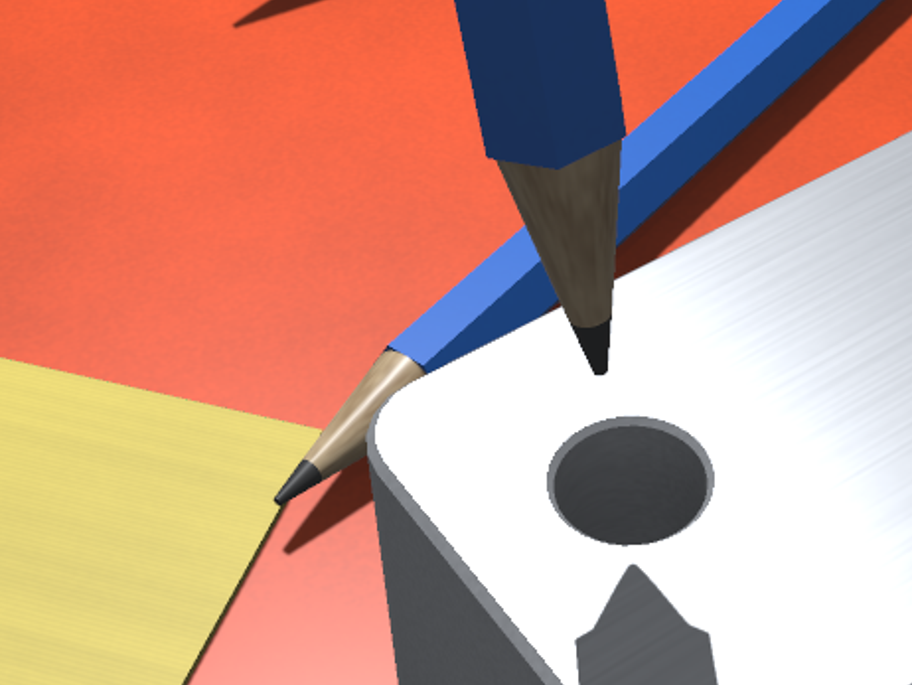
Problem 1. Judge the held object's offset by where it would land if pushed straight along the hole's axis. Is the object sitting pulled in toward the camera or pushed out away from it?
Pulled in toward the camera, 1.3 mm.
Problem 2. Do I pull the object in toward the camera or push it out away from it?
Push it out away from the camera, 1.3 mm.
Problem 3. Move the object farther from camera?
Yes
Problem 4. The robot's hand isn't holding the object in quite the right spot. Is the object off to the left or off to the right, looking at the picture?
It's off to the left.
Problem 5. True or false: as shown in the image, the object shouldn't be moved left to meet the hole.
True
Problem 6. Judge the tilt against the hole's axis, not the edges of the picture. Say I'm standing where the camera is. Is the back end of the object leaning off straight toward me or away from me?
Away
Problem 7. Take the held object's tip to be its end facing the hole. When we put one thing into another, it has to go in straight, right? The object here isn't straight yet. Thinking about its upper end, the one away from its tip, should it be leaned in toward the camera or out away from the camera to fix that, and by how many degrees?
In toward the camera, 7.0 degrees.
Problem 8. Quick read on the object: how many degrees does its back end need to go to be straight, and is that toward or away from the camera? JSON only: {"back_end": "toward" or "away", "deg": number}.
{"back_end": "toward", "deg": 7.0}
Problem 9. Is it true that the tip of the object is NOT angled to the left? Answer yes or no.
yes
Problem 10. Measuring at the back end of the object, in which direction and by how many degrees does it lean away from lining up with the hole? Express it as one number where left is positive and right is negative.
+6.7°
